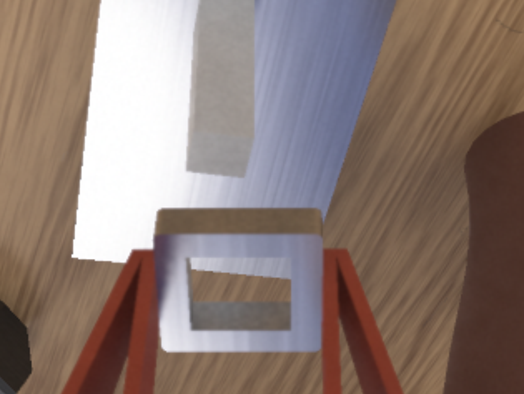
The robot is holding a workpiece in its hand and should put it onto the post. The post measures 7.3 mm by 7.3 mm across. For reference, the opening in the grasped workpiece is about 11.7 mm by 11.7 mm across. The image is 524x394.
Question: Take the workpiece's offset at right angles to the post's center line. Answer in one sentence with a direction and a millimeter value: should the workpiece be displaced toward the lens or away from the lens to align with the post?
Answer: It should be displaced 6.3 mm toward the lens.

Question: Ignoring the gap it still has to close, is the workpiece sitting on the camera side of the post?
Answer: No

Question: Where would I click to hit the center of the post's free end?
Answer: (219, 155)

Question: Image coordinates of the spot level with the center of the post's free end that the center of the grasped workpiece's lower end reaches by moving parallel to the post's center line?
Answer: (242, 189)

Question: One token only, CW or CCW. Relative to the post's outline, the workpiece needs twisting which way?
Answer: CW

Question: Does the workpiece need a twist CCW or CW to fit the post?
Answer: It needs an 11° twist CW.

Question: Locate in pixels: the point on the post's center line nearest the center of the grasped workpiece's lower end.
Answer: (216, 232)

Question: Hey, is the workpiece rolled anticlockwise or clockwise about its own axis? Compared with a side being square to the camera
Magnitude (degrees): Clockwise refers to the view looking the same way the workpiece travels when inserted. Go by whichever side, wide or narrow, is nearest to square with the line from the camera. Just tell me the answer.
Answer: anticlockwise, 3°

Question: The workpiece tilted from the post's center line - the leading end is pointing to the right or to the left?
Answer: right

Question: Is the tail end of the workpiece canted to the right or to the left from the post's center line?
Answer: left

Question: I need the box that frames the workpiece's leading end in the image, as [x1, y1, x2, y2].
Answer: [155, 206, 322, 322]

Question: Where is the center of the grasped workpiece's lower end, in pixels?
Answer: (241, 266)

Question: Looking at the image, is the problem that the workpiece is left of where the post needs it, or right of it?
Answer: It's right of it.

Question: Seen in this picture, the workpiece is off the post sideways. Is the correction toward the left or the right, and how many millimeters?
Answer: Toward the left, 2.8 mm

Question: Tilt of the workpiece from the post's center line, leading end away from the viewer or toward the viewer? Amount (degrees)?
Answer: away, 9°

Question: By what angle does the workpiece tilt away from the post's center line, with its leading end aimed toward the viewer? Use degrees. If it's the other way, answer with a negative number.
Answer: -9

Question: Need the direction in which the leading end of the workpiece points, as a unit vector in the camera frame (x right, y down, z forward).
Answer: [0.00, -0.56, 0.83]
